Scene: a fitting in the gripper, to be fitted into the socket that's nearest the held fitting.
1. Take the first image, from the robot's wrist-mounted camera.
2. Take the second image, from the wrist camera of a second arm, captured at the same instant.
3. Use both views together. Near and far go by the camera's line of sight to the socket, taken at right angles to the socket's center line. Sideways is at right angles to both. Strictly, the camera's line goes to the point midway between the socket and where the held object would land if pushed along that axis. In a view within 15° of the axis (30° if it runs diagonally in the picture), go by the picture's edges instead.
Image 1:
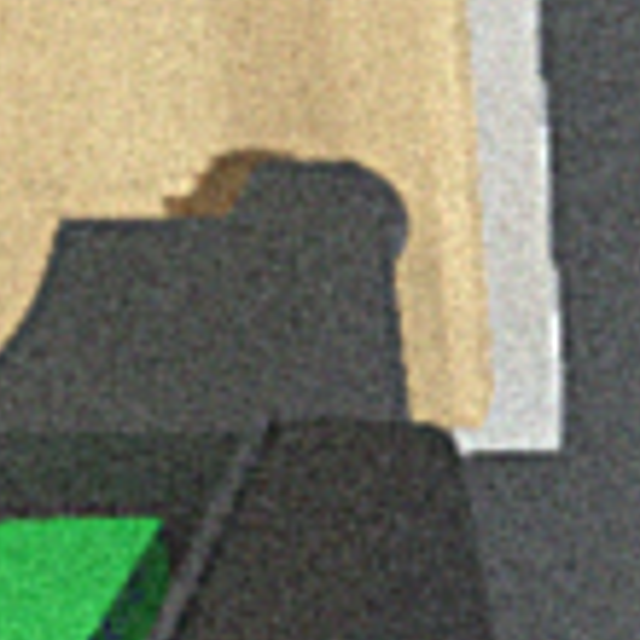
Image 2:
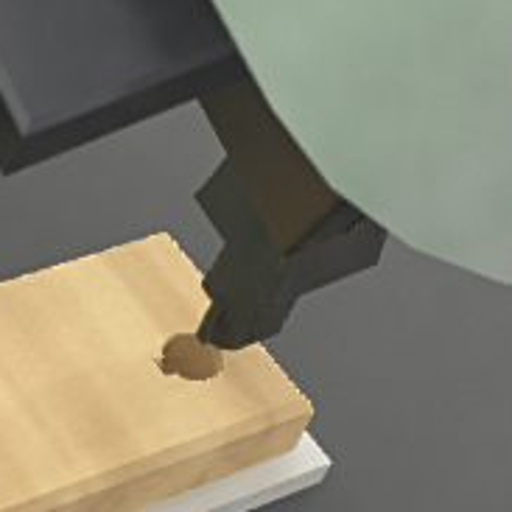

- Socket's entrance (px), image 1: (260, 218)
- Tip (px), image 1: (346, 217)
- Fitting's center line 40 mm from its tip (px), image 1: (105, 608)
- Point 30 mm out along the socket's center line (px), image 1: (140, 361)
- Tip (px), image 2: (227, 329)
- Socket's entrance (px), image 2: (192, 356)
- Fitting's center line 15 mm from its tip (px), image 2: (270, 253)
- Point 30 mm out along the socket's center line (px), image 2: (276, 150)
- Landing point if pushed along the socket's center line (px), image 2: (221, 343)
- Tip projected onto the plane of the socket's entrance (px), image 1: (353, 208)

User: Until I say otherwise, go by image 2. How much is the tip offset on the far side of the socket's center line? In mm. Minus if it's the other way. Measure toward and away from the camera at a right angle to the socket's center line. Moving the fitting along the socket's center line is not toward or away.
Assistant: 3.6

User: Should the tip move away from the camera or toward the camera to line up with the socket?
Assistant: Toward

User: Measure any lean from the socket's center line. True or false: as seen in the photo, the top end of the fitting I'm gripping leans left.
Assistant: False

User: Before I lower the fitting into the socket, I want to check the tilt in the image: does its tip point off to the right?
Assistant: No

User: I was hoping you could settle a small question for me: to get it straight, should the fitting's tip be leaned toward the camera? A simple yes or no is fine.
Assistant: Yes
